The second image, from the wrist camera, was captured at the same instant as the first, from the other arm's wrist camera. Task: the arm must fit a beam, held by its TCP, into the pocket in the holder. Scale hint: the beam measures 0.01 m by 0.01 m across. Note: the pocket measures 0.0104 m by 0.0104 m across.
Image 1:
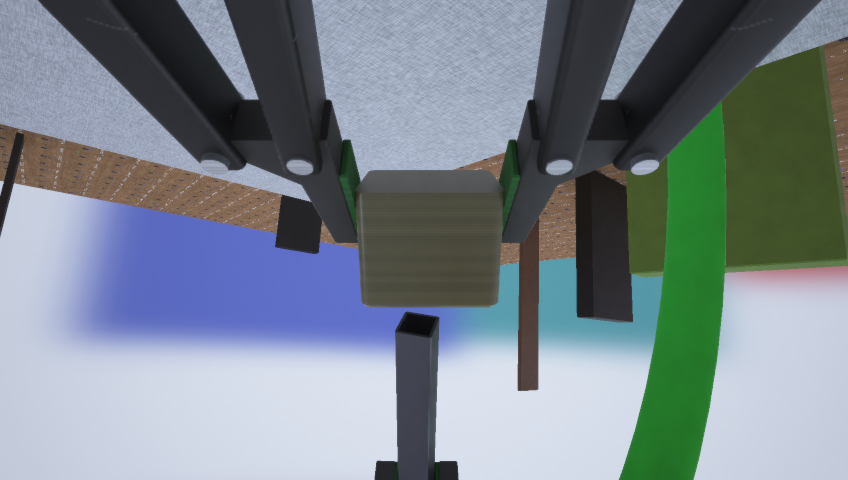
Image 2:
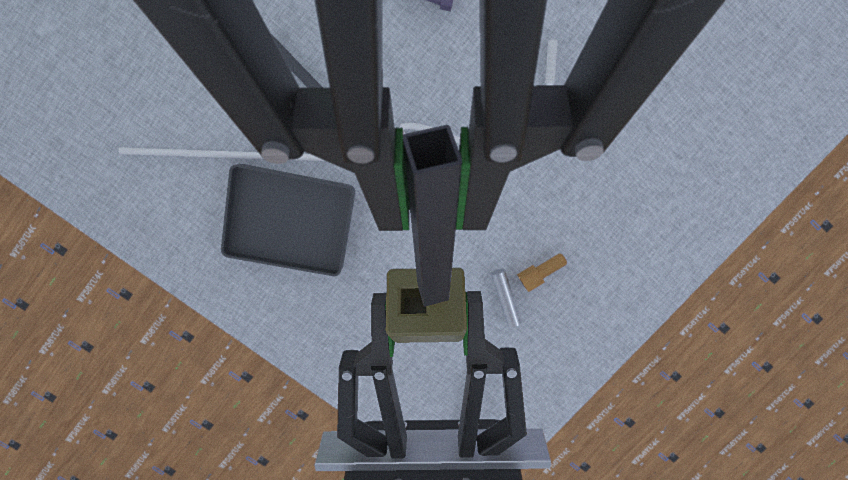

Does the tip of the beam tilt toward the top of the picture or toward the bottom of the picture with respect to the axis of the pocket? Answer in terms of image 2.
Down
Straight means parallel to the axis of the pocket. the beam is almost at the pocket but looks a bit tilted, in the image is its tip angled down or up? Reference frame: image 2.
its tip is angled down.
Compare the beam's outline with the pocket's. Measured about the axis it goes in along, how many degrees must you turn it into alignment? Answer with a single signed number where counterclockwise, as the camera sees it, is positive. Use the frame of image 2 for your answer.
-14 degrees
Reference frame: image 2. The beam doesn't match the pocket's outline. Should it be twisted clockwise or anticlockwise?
clockwise
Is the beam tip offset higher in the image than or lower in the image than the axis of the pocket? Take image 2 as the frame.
Higher
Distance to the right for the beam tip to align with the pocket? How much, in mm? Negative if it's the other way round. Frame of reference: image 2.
-8
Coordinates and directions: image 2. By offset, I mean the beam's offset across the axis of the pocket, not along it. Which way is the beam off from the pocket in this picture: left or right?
right
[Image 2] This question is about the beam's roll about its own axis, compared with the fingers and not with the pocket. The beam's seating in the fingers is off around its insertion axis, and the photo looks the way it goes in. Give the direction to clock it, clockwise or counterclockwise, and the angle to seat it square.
clockwise, 15°
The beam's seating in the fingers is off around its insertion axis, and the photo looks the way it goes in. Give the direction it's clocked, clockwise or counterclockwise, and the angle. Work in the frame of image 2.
counterclockwise, 15°
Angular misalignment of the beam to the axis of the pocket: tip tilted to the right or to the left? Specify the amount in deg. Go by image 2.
Left, 1 degree
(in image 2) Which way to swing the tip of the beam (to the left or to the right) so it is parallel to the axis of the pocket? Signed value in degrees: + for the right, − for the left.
1
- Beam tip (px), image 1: (417, 324)
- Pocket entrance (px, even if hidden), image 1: (449, 284)
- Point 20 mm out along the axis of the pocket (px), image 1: (448, 351)
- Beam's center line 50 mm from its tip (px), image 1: (416, 453)
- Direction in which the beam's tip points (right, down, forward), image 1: [0.02, -0.90, -0.43]
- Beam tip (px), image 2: (433, 291)
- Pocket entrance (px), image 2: (413, 300)
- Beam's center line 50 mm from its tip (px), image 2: (432, 233)
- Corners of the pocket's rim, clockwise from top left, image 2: (400, 287), (426, 287), (426, 313), (400, 313)
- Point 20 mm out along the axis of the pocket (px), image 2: (409, 289)
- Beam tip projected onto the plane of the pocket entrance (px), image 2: (433, 297)
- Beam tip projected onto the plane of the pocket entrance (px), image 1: (417, 283)
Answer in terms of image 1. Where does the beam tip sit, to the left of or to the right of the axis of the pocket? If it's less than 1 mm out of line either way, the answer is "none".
Left
